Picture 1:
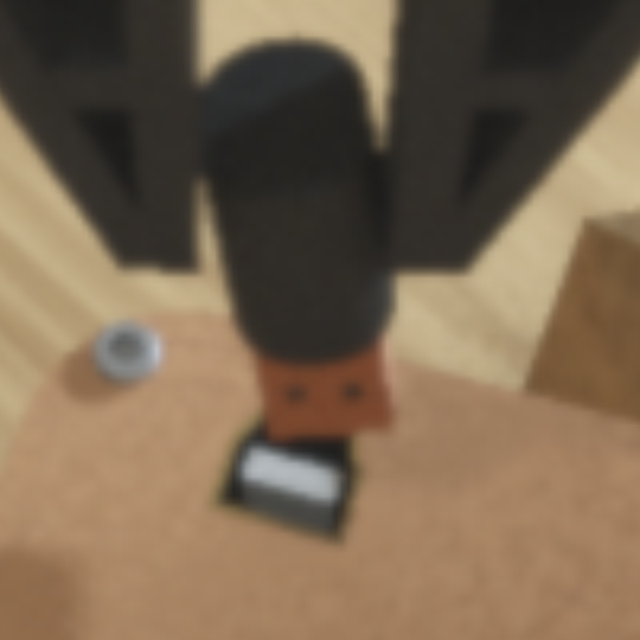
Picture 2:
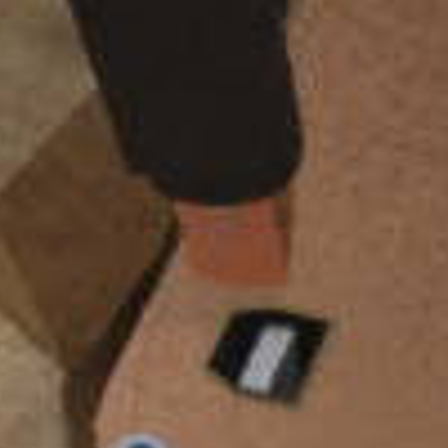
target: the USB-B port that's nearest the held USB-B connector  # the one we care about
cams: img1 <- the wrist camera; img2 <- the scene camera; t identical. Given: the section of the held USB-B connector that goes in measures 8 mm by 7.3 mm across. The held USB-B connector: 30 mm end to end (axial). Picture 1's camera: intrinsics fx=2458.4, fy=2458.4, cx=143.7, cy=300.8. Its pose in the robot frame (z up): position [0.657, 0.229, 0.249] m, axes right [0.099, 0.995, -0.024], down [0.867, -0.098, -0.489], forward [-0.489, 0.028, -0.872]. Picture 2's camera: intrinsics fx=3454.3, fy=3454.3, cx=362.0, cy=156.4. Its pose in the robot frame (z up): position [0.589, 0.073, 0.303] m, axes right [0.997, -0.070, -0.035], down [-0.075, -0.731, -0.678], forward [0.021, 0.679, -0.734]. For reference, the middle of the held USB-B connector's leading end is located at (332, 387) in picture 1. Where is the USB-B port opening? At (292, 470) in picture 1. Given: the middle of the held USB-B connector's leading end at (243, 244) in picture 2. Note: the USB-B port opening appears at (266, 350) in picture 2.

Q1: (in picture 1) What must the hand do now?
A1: Swing the held USB-B connector's top 8° right and 2° towards the camera, pivoting on its tip. Turn it 16° clockwise, as seen from its top. Move the held USB-B connector 2.1 mm left and 1.5 mm towards the camera. Then guide it straight in.
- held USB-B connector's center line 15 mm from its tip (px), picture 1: (309, 261)
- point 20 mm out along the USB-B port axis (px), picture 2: (250, 175)
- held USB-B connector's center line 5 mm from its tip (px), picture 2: (235, 207)
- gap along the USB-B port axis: 9.8 mm
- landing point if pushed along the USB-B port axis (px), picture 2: (251, 327)
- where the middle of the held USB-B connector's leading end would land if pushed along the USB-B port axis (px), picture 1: (326, 452)
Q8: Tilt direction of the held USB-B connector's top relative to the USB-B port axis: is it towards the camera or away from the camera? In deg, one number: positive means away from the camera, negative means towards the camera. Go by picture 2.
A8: -7
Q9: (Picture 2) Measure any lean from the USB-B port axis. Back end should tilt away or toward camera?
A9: away
